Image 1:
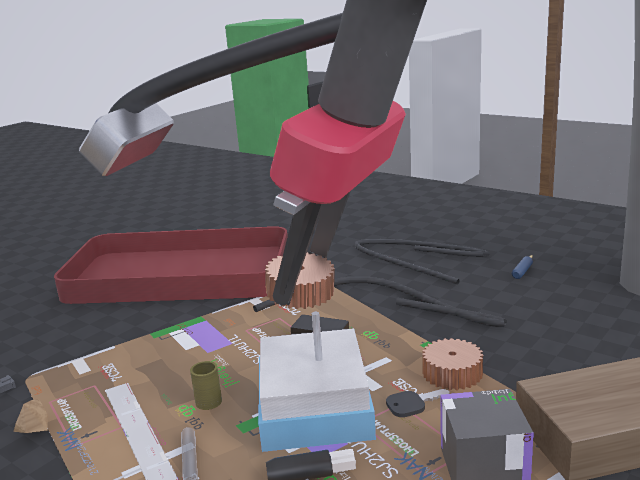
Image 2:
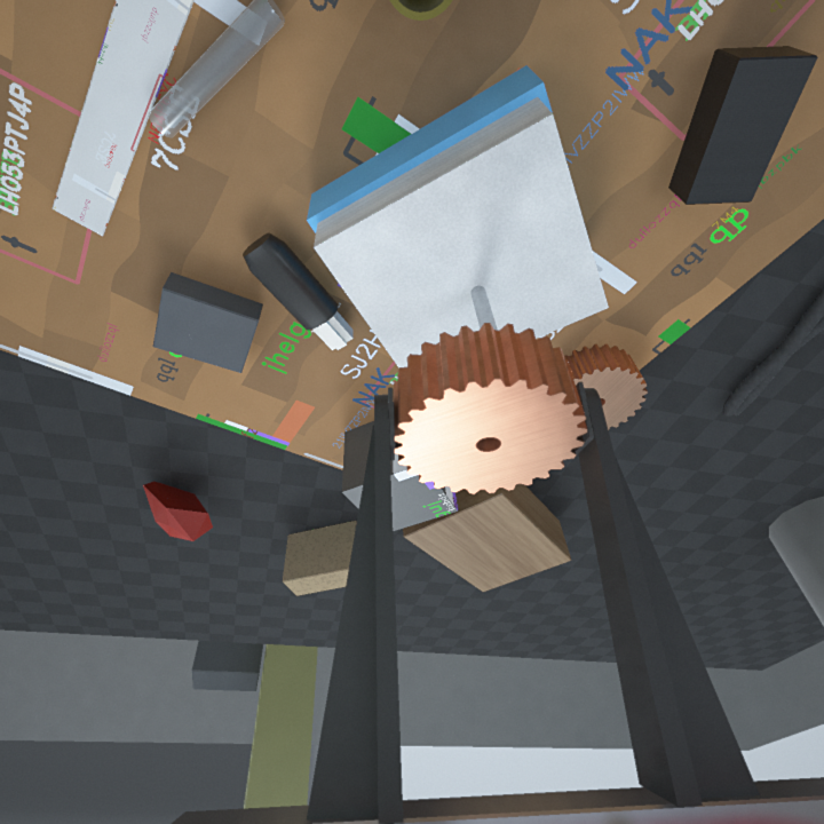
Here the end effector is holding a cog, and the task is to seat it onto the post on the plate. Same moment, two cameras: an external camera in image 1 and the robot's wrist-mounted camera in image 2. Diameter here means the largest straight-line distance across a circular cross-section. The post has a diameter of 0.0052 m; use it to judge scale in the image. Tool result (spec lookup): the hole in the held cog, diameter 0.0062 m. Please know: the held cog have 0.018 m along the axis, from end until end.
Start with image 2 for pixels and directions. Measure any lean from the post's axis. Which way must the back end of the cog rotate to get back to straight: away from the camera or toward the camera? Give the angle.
Toward the camera, 5°
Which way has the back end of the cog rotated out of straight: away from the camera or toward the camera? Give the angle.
Away from the camera, 5°
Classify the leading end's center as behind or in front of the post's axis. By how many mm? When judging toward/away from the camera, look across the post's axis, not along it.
in front, 8.2 mm
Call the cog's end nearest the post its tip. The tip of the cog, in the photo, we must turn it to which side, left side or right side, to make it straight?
left
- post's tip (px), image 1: (315, 313)
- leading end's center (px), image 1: (300, 291)
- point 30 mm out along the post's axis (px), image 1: (312, 273)
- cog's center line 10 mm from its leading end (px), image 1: (299, 278)
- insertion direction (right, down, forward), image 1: [0.07, 0.93, 0.37]
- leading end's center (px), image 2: (480, 389)
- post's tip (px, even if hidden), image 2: (496, 357)
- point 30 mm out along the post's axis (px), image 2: (517, 431)
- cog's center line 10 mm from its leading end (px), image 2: (484, 419)
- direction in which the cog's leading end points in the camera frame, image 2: [-0.01, -0.77, 0.63]
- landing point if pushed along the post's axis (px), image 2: (469, 342)
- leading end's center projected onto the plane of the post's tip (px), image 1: (302, 318)
